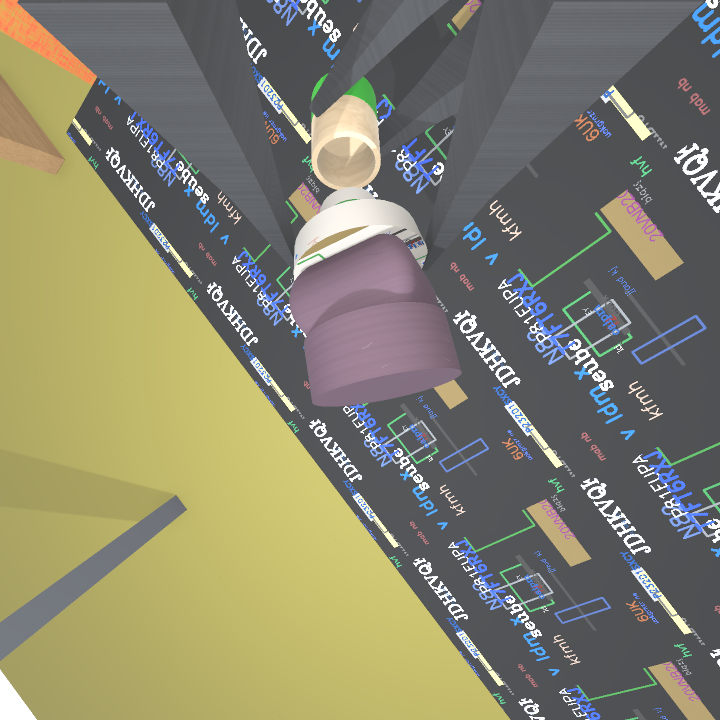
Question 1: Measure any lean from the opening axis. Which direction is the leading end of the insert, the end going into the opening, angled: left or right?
left
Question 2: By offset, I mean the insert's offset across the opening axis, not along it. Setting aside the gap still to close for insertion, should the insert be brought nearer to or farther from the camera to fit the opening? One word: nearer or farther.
nearer
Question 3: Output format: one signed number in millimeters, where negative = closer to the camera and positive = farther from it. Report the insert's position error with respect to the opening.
3.2
